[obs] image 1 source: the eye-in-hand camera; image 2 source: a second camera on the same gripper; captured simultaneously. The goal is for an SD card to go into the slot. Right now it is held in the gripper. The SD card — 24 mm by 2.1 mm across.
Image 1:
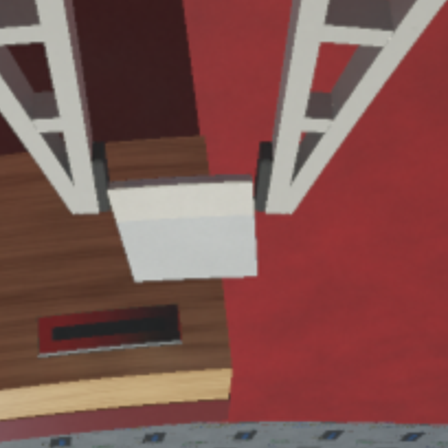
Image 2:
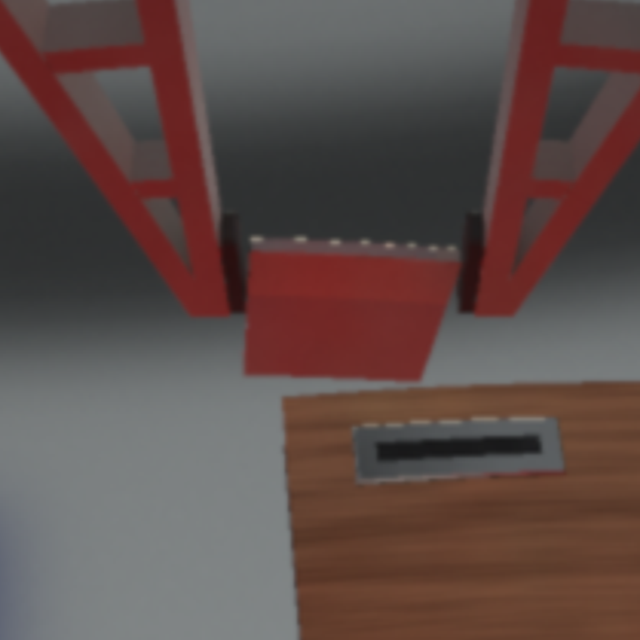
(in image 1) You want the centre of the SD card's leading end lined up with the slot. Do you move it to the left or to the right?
left

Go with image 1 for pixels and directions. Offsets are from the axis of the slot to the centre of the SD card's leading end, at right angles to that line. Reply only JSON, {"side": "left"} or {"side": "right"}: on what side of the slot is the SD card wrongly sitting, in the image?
{"side": "right"}

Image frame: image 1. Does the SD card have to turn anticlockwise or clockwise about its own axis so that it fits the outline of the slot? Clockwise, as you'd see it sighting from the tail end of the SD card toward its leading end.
anticlockwise

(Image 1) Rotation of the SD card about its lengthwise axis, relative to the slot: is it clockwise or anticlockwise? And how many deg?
clockwise, 5°
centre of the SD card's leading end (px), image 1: (195, 274)
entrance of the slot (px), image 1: (108, 328)
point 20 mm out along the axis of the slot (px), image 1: (100, 287)
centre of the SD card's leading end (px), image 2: (332, 372)
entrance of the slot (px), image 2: (459, 447)
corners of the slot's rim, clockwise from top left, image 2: (375, 442), (540, 434), (543, 454), (377, 462)
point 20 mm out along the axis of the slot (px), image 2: (470, 386)
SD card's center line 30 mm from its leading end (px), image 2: (355, 257)
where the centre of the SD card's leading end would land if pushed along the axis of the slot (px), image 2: (334, 449)
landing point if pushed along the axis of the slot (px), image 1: (194, 325)
